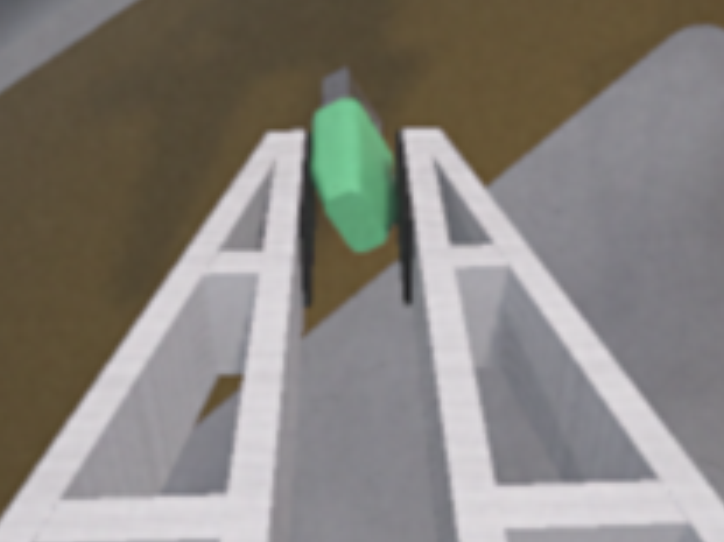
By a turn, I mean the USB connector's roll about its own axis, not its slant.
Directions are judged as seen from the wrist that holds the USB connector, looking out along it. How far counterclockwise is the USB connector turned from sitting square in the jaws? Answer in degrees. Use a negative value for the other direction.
28

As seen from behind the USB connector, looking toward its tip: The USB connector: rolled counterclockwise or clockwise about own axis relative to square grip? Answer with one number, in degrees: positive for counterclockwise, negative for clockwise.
28

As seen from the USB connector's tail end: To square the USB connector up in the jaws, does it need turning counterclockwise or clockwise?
clockwise
